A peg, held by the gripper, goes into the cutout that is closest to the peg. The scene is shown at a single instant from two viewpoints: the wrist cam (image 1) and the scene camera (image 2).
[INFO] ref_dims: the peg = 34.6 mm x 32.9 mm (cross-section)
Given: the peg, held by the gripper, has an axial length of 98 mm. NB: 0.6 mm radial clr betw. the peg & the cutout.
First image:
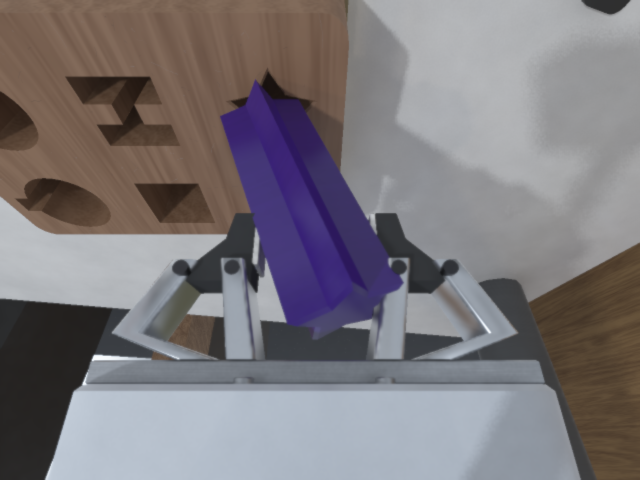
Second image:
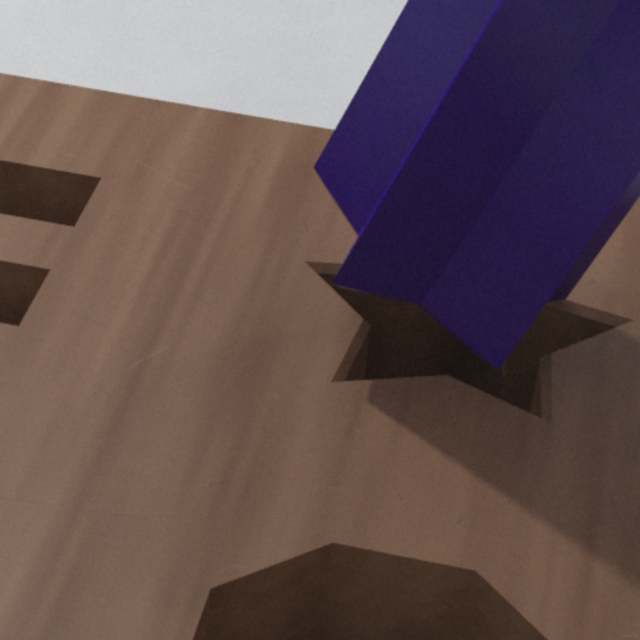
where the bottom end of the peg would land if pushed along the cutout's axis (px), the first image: (262, 110)
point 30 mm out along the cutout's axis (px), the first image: (267, 158)
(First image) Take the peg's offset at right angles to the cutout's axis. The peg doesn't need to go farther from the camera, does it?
Yes, it does.
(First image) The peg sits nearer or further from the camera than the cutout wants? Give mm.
Nearer, 0.8 mm.
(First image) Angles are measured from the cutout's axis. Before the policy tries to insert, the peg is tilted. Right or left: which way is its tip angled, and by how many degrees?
Left, 20 degrees
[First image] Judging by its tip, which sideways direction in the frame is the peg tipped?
Left
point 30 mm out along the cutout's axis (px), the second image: (499, 93)
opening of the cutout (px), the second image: (460, 319)
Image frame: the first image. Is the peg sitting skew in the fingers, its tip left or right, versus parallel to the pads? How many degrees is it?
left, 20°
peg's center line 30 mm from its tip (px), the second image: (557, 66)
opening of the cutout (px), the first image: (273, 114)
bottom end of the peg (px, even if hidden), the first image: (261, 117)
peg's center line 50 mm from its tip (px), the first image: (296, 196)
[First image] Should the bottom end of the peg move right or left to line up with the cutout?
right
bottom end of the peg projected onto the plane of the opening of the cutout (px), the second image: (423, 303)
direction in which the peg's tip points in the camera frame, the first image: [-0.35, -0.77, 0.53]
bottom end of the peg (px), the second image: (429, 265)
